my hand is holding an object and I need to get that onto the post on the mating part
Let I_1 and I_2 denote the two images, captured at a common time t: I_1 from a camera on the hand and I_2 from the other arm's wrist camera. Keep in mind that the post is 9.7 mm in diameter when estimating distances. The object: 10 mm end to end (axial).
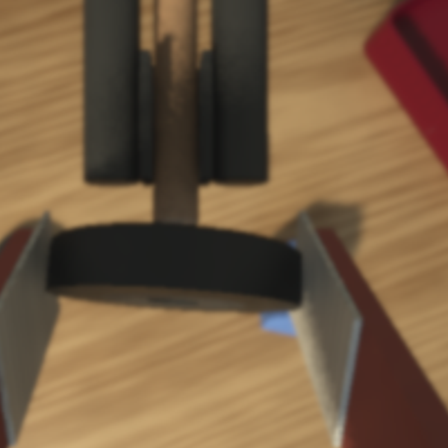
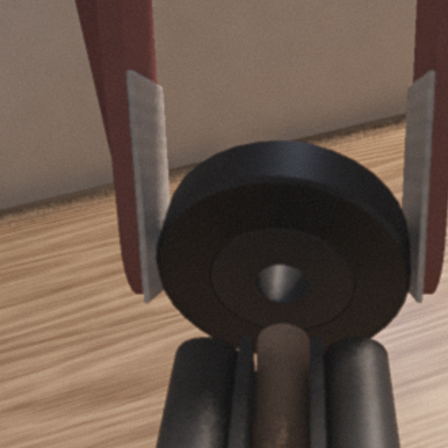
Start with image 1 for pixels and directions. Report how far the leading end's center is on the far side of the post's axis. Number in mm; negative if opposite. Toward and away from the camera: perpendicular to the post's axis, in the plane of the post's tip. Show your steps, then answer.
Image 1: leading end at (176, 248), post at (176, 224)
Image 2: leading end at (282, 284), post at (283, 338)
Let g be the gap along the axis, d the offset away from image 1's camera, and s the offset to the right in image 1
s ≈ 0.1 mm
In image 1 it looks 4.6 mm out along the axis: 0.98 g + 0.18 d = 4.6
In image 2 it looks 10.0 mm out along the axis: 0.76 g - 0.65 d - 0.03 s = 10.0
Solving: g = 6.2 mm, d = -8.2 mm
Final answer: -8.2

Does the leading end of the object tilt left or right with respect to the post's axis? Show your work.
Leading end at (176, 248)
10 mm back along its center line: (173, 301)
If it were straight, that would be at (176, 301)
The difference has a component of 3.5 px left
At about 5.32 px/mm, that's 3.5 / 5.32 = 0.7 mm
Its rear end leans asin(0.7 / 10) = 4° that way, so its leading end points right
Final answer: Right

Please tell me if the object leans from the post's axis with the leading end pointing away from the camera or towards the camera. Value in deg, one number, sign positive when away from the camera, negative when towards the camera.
2

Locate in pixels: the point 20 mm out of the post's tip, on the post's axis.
(176, 322)

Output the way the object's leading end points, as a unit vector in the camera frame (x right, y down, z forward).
[0.07, -0.98, 0.17]

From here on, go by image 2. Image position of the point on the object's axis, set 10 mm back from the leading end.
(286, 247)

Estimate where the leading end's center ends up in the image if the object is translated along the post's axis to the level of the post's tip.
(281, 308)

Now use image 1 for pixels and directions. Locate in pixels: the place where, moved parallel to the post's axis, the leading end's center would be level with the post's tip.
(176, 217)
